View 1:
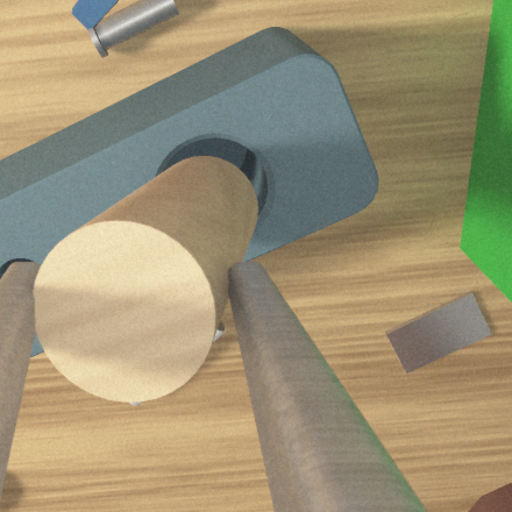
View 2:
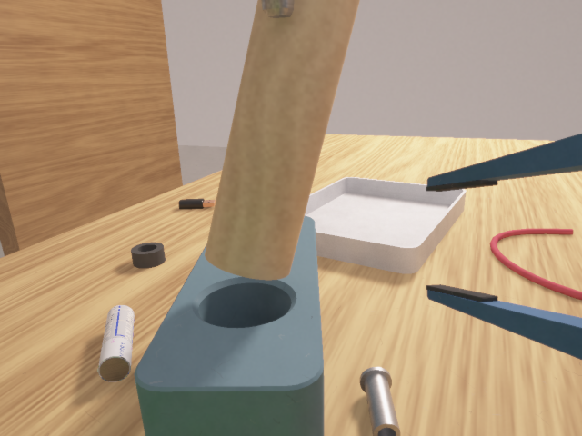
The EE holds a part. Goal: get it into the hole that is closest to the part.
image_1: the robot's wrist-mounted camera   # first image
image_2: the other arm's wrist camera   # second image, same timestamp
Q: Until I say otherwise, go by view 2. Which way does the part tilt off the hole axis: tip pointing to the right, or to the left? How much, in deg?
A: 16° left
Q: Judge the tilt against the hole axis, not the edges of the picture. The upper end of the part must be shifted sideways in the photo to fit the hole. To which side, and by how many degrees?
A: Left, 16°
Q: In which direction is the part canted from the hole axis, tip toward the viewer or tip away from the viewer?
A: Toward
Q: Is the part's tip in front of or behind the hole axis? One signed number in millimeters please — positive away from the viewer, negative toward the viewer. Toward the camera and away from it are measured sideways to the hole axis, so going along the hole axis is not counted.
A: 3.6
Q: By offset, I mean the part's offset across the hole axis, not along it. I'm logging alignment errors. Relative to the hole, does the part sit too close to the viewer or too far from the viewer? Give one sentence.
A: It sits too far from the viewer.
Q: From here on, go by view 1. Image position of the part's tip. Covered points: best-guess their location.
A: [203, 209]
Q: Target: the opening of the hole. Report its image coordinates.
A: [213, 192]
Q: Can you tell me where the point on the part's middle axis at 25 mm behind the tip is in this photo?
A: [191, 225]
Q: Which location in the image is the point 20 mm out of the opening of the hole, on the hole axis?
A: [220, 216]
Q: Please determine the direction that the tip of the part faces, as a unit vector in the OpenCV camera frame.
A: [0.22, -0.20, 0.96]
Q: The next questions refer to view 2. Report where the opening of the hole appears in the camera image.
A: [245, 299]
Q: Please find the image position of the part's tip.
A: [248, 262]
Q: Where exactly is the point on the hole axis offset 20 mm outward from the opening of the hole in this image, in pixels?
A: [241, 248]
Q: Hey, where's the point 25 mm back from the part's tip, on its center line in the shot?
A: [263, 196]
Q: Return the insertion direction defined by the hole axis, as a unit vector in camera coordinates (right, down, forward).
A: [0.03, 0.94, 0.33]
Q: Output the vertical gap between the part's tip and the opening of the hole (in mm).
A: 13.2
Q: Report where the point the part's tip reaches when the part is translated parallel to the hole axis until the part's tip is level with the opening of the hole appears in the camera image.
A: [250, 294]
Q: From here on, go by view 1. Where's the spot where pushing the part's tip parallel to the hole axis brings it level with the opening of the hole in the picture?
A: [200, 194]
